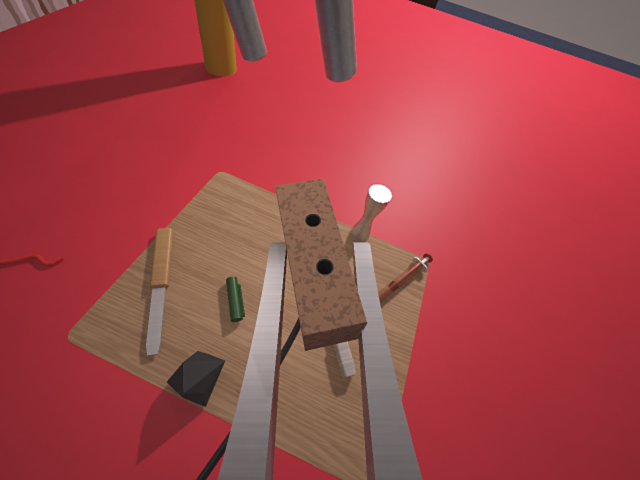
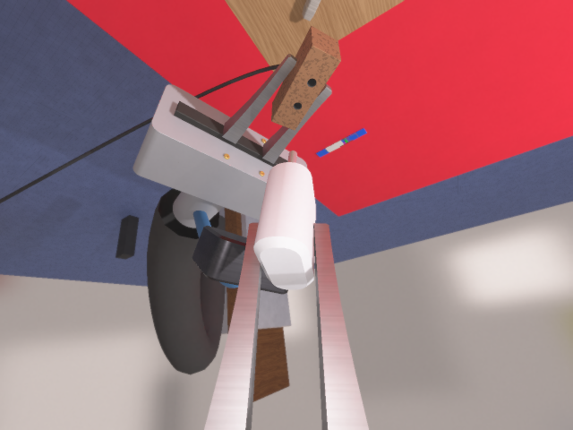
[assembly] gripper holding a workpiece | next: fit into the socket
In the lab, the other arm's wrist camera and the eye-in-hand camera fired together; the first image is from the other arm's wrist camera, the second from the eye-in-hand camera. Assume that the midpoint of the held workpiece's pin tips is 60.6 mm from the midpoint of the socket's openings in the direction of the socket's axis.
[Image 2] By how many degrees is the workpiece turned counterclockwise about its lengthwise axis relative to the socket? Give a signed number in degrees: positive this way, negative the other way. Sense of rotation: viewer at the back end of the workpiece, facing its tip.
36
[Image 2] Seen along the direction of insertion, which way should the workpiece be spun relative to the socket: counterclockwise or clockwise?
It should be spun clockwise.
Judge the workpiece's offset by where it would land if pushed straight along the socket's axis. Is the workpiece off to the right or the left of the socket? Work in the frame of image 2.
It's off to the left.
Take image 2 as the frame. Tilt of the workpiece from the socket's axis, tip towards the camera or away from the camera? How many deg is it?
Away, 11°
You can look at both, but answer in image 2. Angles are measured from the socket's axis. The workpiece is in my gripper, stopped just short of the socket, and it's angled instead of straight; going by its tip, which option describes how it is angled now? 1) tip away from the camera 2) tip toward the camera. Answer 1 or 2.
1
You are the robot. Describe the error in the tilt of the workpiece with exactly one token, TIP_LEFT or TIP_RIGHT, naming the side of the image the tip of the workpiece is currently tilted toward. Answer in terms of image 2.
TIP_RIGHT
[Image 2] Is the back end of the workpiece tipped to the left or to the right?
left
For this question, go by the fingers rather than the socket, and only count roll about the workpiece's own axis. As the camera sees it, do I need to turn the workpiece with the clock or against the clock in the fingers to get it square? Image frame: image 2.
with
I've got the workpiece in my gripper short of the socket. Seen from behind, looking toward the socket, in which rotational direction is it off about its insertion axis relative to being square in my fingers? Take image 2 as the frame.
Counter-clockwise
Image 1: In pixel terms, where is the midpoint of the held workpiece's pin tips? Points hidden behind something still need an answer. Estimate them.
(294, 66)
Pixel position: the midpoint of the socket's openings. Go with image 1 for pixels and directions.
(318, 242)
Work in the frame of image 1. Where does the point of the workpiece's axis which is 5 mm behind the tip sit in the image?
(285, 28)
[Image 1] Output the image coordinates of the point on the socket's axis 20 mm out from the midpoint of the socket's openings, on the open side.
(319, 206)
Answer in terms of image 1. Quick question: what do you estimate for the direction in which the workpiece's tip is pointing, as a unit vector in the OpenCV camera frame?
[0.17, 0.60, 0.79]
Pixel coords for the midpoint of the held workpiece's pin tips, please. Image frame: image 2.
(295, 167)
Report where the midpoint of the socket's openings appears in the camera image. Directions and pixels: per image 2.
(304, 95)
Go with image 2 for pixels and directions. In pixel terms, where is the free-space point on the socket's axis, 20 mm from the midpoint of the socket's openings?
(305, 115)
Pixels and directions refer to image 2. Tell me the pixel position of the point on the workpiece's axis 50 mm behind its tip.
(287, 244)
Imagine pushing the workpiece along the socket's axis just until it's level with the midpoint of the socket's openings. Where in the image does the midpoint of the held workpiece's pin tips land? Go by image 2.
(295, 96)
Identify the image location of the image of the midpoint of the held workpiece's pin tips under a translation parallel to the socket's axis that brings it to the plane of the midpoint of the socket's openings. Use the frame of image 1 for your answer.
(306, 253)
